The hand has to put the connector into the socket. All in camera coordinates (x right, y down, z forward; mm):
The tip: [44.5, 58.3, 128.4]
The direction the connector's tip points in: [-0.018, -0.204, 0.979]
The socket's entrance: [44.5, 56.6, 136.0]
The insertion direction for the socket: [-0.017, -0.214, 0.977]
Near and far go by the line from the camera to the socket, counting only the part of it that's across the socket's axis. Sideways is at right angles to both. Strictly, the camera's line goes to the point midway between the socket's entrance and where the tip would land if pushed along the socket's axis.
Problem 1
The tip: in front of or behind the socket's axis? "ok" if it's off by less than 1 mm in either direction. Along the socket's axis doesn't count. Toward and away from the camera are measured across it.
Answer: ok
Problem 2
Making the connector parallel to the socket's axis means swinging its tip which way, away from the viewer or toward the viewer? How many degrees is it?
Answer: 1° toward
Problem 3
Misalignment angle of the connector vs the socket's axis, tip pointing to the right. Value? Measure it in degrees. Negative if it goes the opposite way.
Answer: 0
